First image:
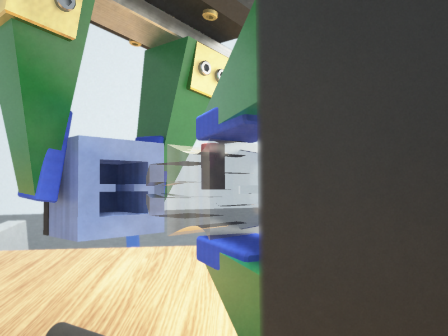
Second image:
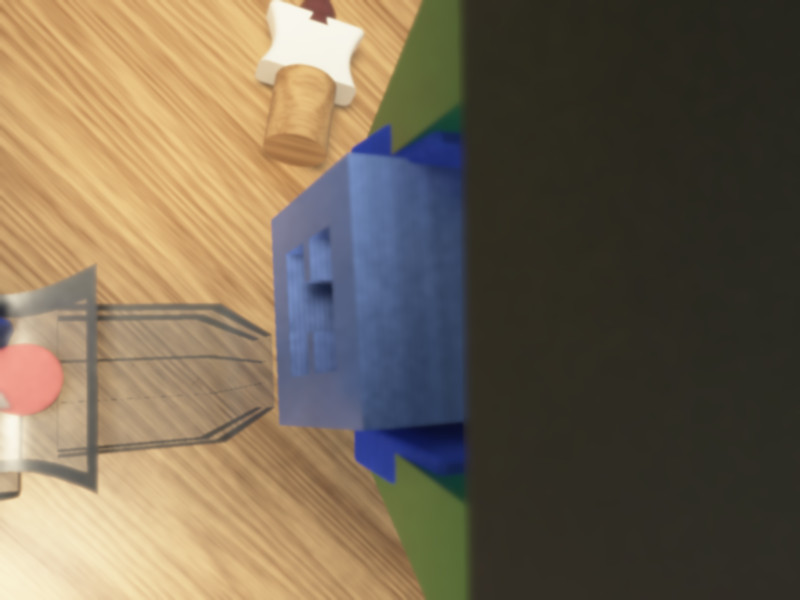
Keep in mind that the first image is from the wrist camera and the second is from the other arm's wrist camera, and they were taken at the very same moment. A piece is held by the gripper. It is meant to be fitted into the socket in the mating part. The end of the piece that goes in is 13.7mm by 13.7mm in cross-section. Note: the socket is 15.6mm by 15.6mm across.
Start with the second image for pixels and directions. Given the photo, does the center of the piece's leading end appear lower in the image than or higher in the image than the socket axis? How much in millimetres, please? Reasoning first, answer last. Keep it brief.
Tip at [263, 372], socket at [309, 306]
Gap along the axis ≈ 5.5 mm
Pushed straight in, it lands at [310, 370]
Its miss has a component of 63.5 px down in the image
Scale that way ≈ 8.63 px/mm
Offset = 63.5 / 8.63 = 7.4 mm
Answer: lower, 7.4 mm
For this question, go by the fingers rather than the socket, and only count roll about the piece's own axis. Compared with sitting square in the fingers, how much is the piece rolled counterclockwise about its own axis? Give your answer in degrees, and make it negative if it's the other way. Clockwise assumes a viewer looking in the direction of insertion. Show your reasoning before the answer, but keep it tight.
Across its tip, its midline runs from [262, 337] to [264, 407]
Square in the fingers, that would run from [262, 337] to [264, 407]
So it's rolled about 0°
Answer: 0
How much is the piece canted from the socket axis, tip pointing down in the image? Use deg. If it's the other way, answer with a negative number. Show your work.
Tip at [263, 372]
20 mm back along its center line: [64, 382]
If it were straight, that would be at [64, 382]
The difference has a component of 0.0 px up in the image
At about 10.16 px/mm, that's 0.0 / 10.16 = 0.0 mm
Its back end leans asin(0.0 / 20) = 0° that way
Answer: 0
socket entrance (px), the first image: [125, 187]
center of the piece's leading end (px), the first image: [157, 189]
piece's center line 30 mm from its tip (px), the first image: [233, 189]
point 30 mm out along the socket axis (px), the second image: [12, 308]
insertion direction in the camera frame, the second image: [0.89, 0.00, 0.45]
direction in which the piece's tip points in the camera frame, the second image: [0.89, 0.00, 0.45]
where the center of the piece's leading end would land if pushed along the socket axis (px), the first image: [146, 189]
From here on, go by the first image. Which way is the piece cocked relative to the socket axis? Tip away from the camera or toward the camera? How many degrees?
0°
